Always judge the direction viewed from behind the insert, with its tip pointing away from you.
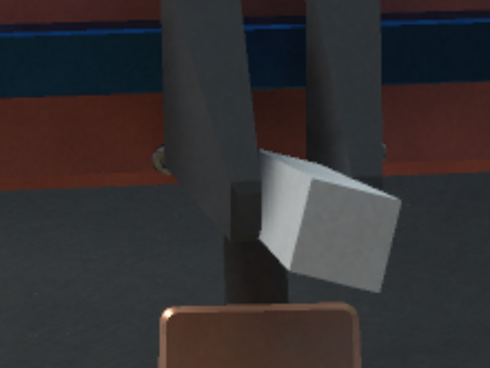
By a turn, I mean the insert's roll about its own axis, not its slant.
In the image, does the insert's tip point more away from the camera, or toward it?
Toward
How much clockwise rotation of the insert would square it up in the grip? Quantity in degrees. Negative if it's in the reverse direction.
16
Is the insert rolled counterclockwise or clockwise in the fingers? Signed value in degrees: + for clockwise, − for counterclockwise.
-16
